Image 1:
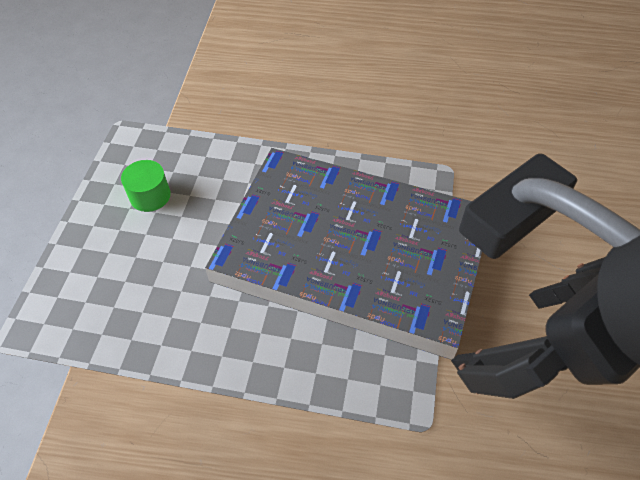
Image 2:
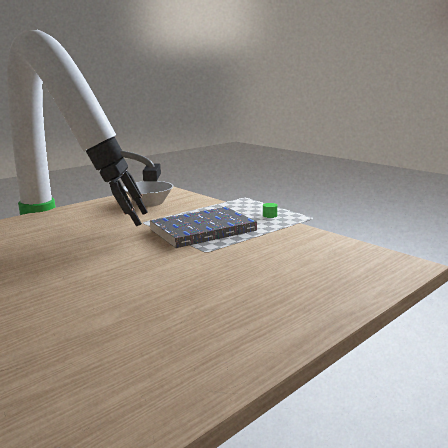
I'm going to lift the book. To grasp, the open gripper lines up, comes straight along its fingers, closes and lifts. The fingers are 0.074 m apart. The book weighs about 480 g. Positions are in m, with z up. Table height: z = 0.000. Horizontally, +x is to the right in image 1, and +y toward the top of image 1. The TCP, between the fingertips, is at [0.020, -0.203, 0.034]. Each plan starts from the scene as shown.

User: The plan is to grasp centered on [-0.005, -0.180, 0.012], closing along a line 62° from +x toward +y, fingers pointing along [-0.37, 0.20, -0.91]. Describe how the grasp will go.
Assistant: A finger hits the book on the way in.

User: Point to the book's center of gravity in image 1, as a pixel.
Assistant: [353, 243]

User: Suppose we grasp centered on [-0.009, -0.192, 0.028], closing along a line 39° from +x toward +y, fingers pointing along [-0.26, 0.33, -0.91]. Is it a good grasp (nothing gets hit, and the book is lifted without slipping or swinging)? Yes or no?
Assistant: No

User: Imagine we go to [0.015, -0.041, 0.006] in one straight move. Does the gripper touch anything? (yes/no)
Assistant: yes
